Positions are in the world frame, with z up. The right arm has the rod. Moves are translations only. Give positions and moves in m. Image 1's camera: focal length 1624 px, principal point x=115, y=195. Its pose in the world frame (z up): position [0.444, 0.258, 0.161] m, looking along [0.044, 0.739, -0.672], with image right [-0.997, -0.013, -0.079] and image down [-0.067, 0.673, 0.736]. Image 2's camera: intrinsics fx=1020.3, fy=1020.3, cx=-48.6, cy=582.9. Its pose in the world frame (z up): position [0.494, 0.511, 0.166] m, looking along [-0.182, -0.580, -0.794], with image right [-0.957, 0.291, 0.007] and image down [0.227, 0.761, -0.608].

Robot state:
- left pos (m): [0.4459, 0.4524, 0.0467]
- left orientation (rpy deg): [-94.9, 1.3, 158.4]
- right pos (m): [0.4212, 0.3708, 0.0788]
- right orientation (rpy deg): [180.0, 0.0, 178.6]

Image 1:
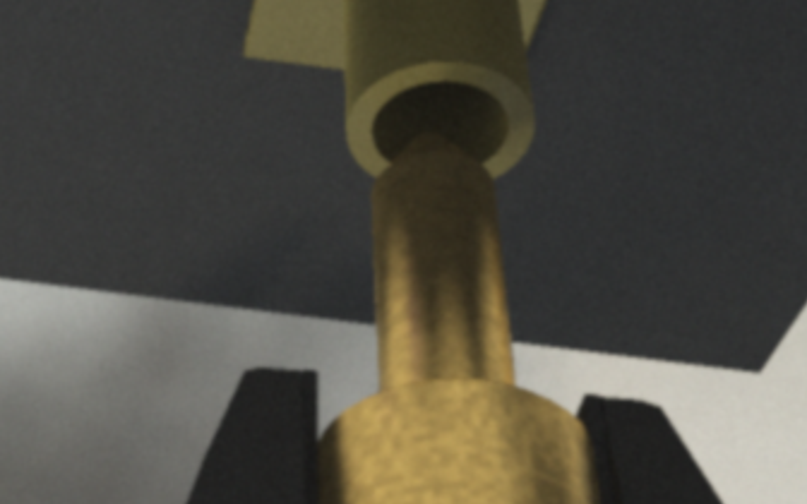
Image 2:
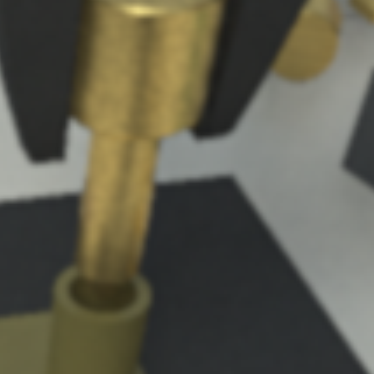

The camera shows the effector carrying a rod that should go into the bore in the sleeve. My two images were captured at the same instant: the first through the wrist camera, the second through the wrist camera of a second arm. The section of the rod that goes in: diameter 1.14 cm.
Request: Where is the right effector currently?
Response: [0.4212, 0.3708, 0.0788]
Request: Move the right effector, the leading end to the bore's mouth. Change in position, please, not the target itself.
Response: [-0.0008, -0.0015, -0.0001]
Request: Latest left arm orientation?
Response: [-94.9, 1.3, 158.4]
